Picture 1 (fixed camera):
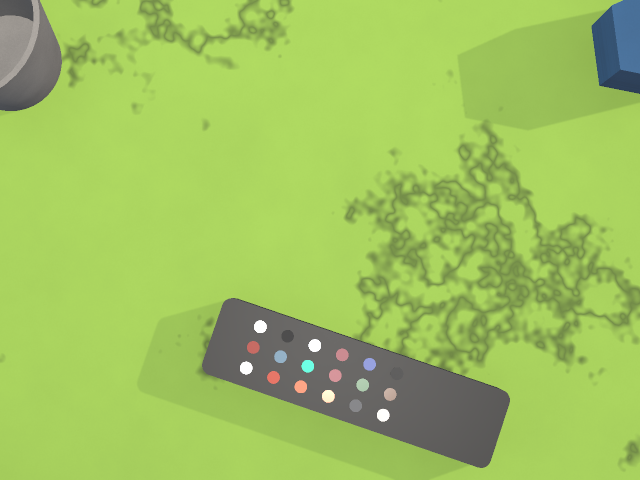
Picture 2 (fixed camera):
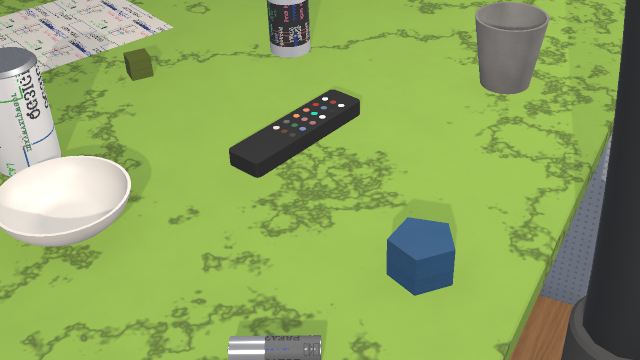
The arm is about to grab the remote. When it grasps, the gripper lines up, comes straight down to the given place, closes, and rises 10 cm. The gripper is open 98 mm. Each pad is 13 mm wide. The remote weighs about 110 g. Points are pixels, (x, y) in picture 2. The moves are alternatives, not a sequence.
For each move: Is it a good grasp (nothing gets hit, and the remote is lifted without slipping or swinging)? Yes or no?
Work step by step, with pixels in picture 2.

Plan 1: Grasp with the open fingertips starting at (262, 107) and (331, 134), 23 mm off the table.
Way in: clear.
Between the pads: nothing. They close 5 mm short of it.
Answer: No

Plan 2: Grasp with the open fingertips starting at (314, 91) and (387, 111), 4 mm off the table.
Way in: clear.
The fingers overlap it by 14 mm from their tips.
They only catch its edge, so the first finger pushes it aside.
Answer: No
